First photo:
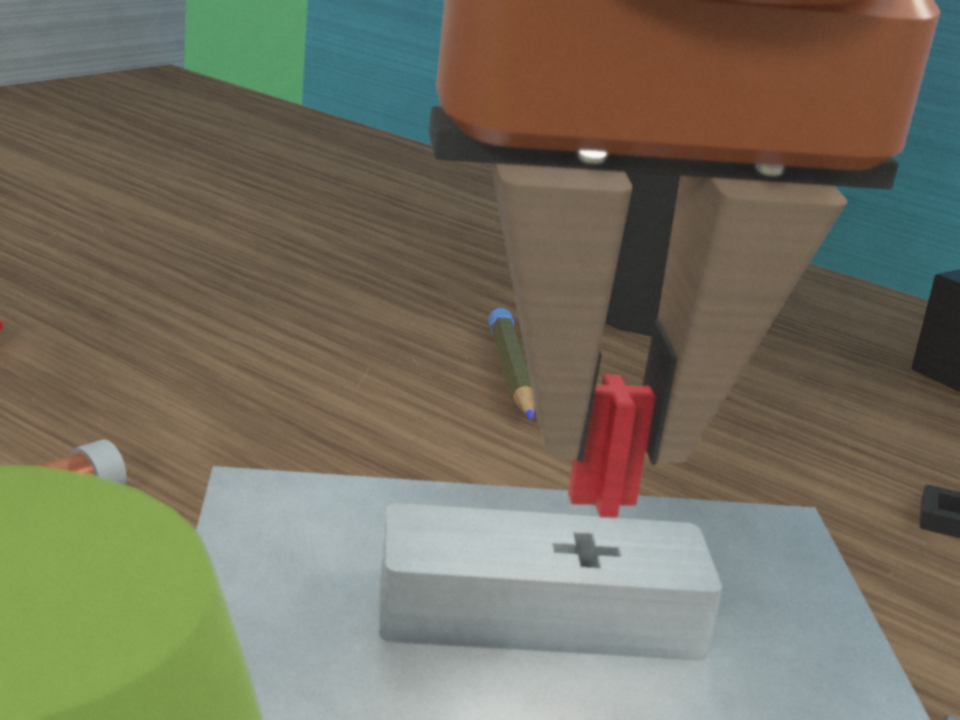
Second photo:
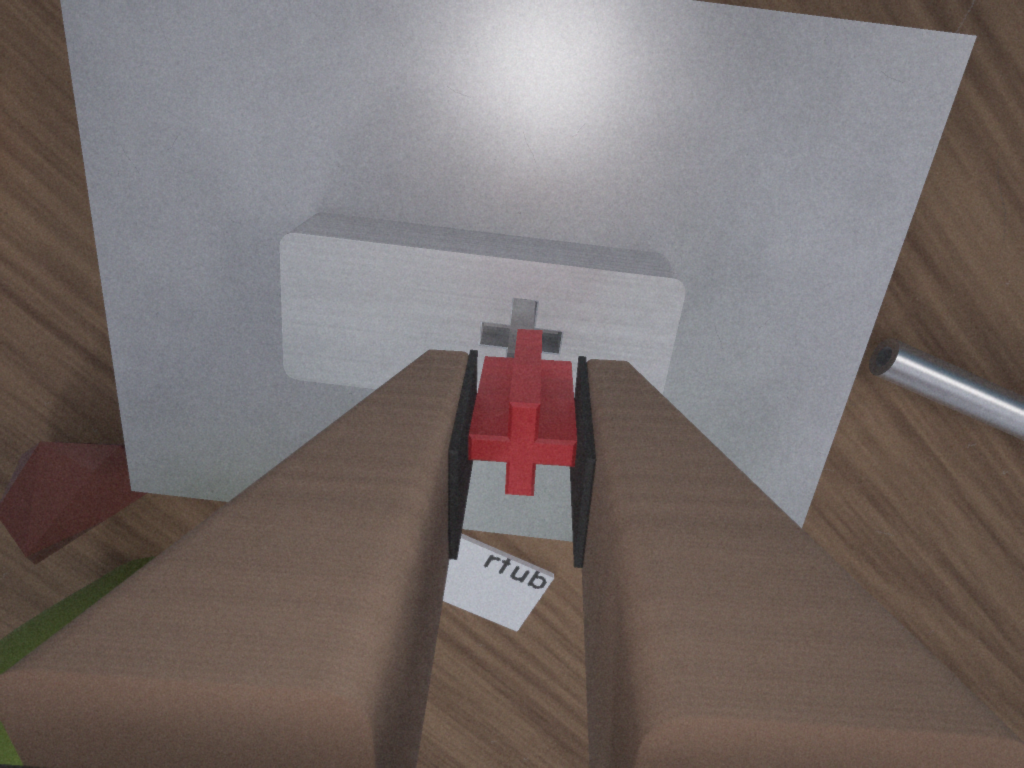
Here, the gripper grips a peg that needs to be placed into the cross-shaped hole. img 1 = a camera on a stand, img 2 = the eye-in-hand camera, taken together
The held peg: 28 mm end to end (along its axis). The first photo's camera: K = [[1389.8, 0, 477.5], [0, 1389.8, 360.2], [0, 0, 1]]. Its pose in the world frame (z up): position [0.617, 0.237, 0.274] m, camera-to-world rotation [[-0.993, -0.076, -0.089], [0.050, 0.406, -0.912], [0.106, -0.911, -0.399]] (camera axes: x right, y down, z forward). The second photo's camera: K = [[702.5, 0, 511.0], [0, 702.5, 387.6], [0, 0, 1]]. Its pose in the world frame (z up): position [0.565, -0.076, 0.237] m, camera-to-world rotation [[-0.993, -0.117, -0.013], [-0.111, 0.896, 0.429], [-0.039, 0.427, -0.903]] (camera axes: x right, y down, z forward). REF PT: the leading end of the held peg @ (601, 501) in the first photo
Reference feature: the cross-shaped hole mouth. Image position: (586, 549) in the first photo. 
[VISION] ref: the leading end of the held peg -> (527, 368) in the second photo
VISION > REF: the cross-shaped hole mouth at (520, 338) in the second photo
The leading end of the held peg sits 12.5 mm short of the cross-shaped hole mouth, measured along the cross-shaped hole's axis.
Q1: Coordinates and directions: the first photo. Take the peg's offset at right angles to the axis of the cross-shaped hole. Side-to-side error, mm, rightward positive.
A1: 1.6 mm
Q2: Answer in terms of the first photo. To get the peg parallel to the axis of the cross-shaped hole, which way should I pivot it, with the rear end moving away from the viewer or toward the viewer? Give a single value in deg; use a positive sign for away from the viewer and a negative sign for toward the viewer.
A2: 1
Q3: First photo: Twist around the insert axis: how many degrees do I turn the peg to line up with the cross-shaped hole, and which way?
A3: 4°, clockwise
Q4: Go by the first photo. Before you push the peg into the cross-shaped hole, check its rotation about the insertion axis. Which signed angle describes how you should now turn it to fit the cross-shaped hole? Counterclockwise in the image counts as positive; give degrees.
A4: -4°
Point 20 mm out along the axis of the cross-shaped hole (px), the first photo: (599, 470)
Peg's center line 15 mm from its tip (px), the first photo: (611, 441)
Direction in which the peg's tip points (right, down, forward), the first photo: [-0.10, 0.91, 0.41]
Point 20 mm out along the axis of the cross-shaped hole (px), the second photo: (517, 383)
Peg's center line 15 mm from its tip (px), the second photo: (524, 409)
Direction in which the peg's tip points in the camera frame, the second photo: [0.05, -0.44, 0.90]
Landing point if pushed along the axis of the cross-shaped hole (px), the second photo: (528, 341)
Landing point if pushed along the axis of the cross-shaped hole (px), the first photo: (593, 550)
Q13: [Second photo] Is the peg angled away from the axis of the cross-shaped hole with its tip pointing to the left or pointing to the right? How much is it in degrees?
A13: 1 deg right
